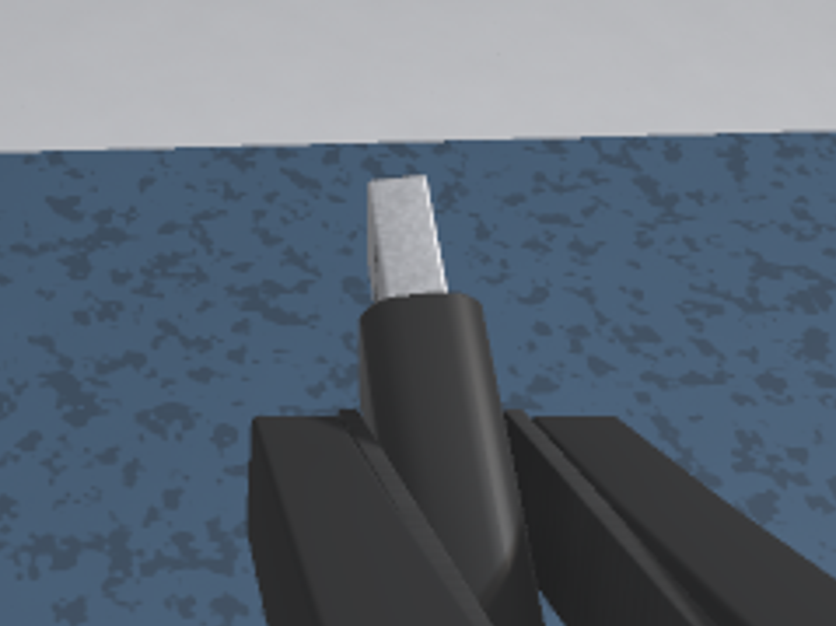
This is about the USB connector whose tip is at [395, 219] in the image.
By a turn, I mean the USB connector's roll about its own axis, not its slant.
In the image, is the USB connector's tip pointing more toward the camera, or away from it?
away

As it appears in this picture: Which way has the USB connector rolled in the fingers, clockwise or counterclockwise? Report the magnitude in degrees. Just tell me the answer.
counterclockwise, 11°

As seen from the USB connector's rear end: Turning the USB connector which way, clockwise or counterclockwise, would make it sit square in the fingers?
clockwise

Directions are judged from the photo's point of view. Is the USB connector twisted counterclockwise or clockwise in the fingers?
counterclockwise

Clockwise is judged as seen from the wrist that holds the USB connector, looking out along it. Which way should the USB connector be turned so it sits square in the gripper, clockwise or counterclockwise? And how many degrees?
clockwise, 11°
